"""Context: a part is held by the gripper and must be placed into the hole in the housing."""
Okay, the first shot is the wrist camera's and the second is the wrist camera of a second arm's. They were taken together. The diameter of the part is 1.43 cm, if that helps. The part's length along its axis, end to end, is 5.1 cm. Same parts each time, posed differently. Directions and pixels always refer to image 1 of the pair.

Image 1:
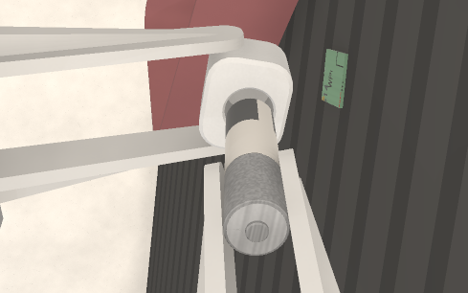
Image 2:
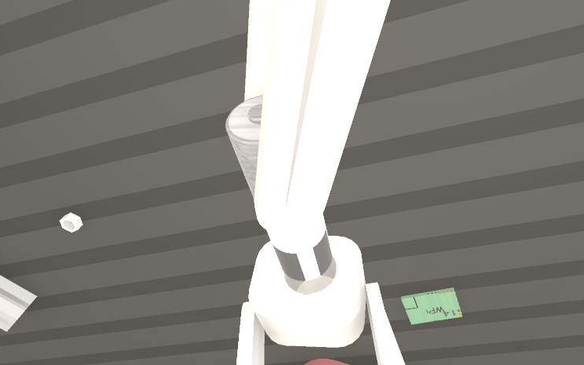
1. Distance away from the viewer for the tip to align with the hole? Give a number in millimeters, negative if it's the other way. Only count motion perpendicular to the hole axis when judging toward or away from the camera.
0
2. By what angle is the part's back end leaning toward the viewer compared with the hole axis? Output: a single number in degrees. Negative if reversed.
0
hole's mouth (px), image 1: [249, 112]
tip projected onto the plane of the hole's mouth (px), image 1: [249, 112]
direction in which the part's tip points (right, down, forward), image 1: [-0.06, -0.32, 0.95]

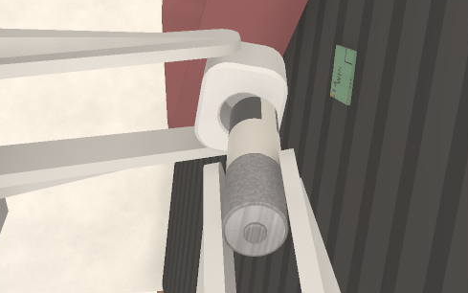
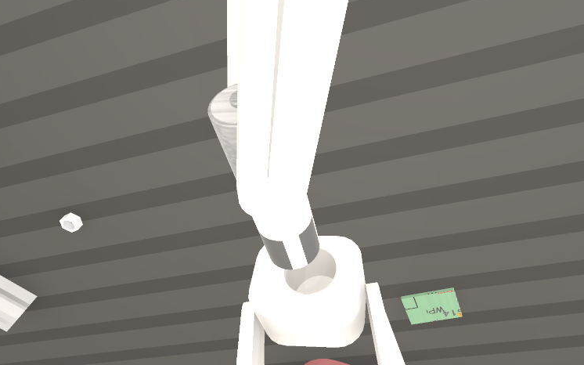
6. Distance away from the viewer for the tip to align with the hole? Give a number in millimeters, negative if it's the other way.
3
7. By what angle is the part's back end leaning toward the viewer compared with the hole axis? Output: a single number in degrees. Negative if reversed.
0
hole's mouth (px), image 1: [243, 116]
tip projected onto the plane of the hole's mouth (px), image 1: [253, 107]
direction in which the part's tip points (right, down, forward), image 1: [-0.03, -0.34, 0.94]

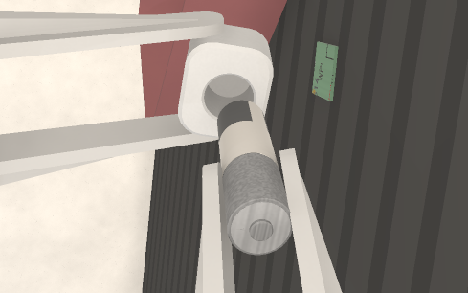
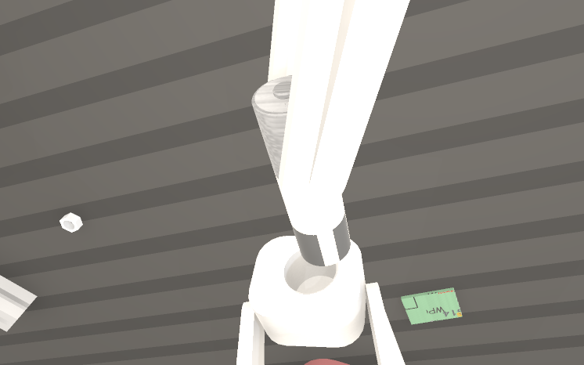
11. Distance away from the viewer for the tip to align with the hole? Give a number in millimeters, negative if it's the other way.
-5
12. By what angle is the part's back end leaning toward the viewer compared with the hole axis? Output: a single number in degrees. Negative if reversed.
1
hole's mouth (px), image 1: [228, 98]
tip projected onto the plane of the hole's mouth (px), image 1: [240, 114]
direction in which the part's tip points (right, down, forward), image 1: [-0.13, -0.30, 0.94]

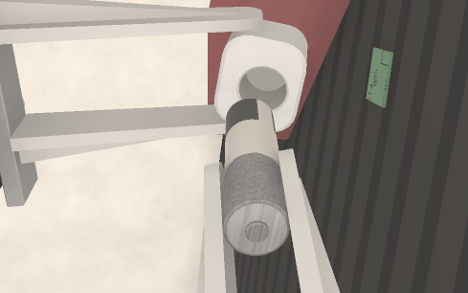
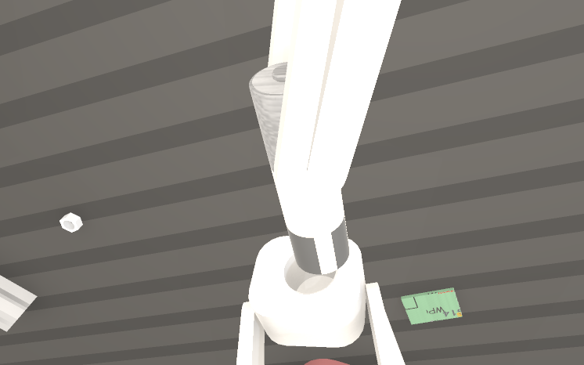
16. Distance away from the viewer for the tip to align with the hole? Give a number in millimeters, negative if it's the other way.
-6
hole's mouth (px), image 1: [262, 90]
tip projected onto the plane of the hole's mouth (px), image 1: [253, 104]
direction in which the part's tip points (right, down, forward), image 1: [-0.06, -0.32, 0.95]
